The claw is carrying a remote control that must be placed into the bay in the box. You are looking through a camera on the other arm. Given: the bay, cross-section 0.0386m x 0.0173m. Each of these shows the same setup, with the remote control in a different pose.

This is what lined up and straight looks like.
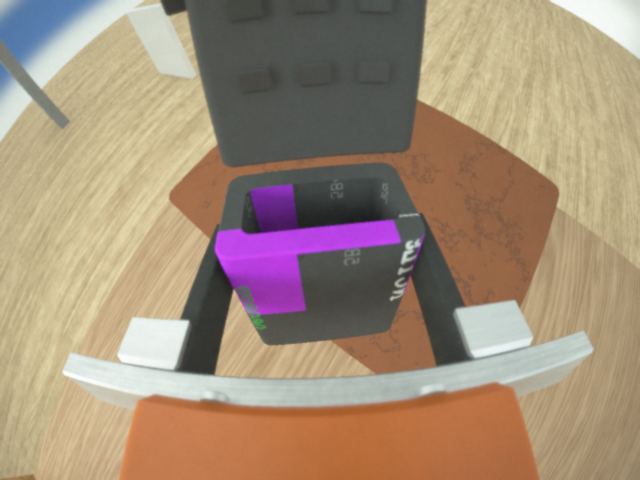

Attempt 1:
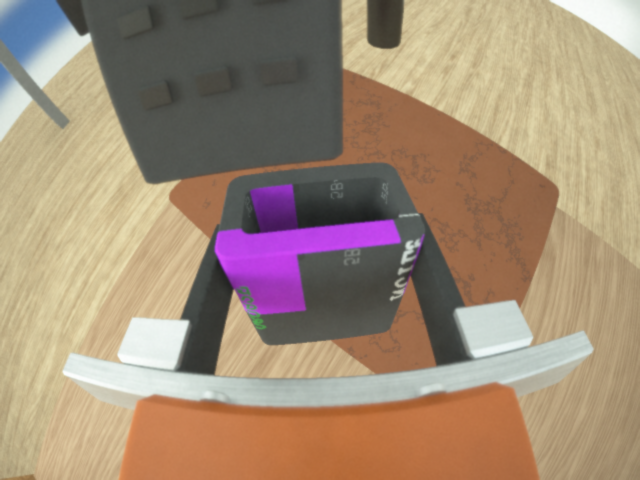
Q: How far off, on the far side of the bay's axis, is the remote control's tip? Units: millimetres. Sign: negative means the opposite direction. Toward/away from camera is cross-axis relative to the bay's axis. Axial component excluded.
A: -3.8

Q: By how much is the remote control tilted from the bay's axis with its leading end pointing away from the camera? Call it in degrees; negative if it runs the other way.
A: 0

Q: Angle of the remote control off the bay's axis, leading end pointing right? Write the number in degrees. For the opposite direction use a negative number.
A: 0

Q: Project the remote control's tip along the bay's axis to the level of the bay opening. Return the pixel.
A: (259, 222)

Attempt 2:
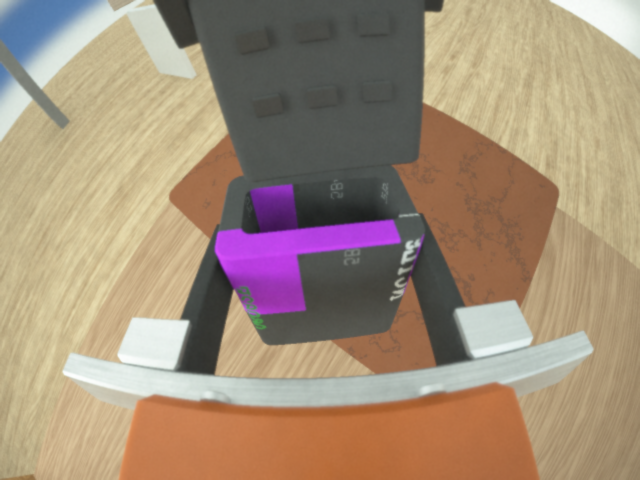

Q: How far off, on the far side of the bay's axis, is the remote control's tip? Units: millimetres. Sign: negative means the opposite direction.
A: 2.0

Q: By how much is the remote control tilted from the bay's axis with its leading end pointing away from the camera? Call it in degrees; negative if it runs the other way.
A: 0

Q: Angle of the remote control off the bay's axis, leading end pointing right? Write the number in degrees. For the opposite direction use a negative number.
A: 5

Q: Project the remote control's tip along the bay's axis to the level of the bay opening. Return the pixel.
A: (330, 196)

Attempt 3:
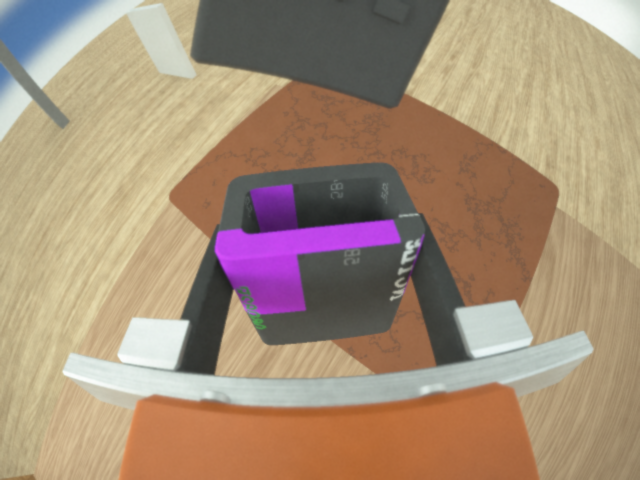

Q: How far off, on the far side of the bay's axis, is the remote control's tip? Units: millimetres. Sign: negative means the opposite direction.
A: 0.4

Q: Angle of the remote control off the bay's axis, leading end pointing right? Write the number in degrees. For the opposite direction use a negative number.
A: -20

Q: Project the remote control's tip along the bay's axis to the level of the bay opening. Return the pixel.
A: (308, 202)

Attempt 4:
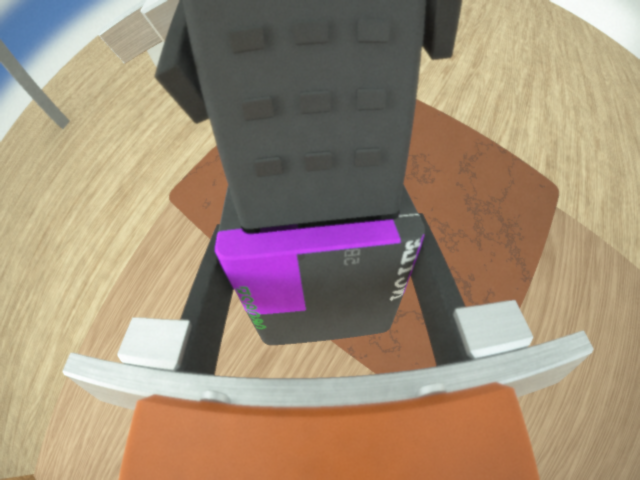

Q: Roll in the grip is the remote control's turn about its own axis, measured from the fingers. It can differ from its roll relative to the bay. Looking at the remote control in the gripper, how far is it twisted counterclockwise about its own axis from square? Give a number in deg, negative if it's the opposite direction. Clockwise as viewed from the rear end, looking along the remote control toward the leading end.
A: 0

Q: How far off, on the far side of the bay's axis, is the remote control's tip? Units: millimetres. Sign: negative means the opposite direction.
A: -0.1

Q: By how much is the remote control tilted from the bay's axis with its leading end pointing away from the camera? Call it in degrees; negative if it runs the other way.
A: 0

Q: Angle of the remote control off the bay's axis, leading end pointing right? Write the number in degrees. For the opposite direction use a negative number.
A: 0

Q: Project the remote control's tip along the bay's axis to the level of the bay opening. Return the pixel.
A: (318, 202)

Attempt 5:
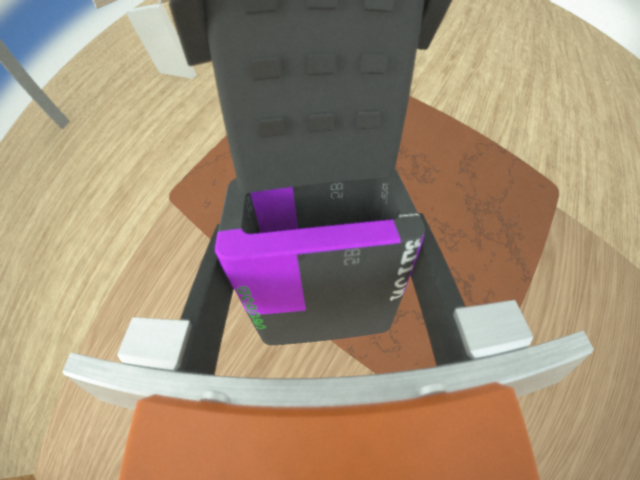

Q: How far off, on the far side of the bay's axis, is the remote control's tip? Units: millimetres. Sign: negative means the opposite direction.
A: 6.5

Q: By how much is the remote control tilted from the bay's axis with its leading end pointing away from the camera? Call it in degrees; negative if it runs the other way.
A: 3

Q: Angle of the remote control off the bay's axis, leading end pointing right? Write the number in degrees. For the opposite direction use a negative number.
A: -2

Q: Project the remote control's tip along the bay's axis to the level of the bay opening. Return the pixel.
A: (316, 186)
